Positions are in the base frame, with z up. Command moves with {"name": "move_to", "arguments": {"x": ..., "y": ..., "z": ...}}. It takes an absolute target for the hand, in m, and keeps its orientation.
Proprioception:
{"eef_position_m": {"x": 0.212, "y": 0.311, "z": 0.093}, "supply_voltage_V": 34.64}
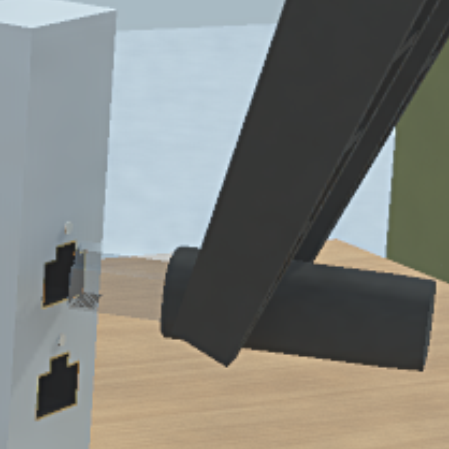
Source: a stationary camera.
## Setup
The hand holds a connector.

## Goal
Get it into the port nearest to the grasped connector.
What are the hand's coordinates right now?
{"x": 0.212, "y": 0.311, "z": 0.093}
